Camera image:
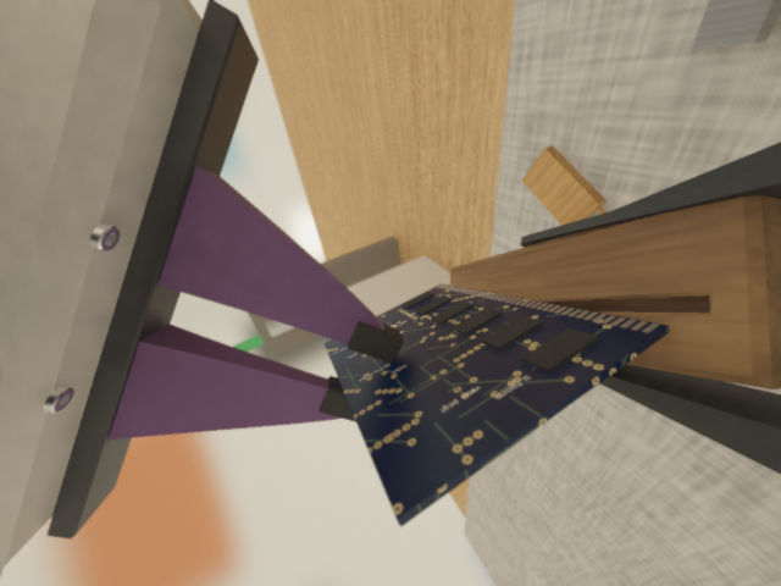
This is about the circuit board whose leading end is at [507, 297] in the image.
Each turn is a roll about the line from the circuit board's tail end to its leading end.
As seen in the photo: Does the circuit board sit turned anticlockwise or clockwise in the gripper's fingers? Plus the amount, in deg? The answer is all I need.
14° anticlockwise
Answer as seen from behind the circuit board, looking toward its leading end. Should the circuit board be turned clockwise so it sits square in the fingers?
Yes
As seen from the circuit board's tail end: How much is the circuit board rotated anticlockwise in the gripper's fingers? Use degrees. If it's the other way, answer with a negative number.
14
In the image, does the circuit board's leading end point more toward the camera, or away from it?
Away
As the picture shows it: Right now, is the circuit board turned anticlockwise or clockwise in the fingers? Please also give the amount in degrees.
14° anticlockwise
